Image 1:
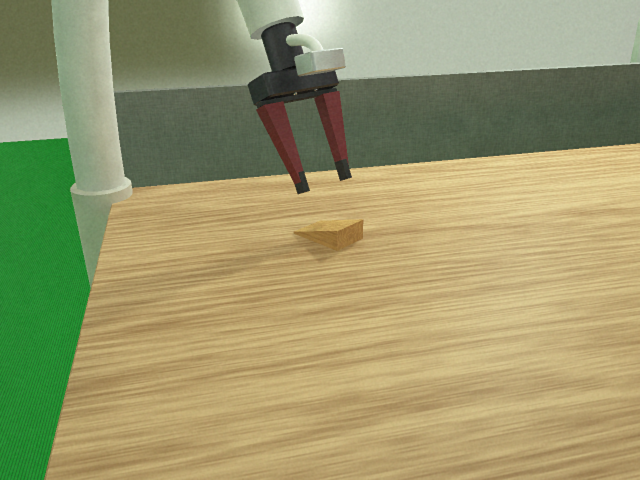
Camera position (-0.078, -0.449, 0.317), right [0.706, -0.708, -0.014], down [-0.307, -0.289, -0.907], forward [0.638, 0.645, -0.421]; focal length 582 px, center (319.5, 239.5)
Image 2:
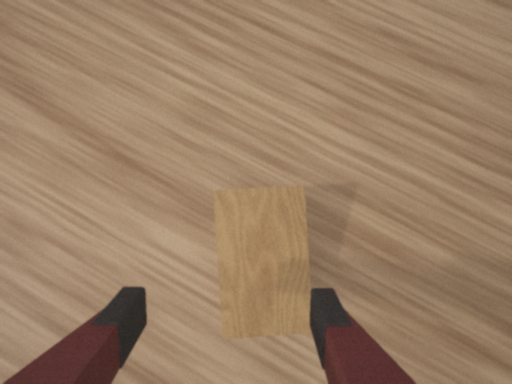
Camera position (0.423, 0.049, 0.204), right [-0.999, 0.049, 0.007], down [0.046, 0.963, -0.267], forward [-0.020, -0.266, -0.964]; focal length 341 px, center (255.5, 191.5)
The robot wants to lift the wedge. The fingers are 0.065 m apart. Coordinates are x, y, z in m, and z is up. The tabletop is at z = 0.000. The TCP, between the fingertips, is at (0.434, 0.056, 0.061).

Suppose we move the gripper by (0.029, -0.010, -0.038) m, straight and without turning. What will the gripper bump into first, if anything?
Nothing
